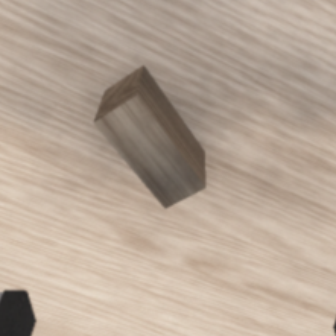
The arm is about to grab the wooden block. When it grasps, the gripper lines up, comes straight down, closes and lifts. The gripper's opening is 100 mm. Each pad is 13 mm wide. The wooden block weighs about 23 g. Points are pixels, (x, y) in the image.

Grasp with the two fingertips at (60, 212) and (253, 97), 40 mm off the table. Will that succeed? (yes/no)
no
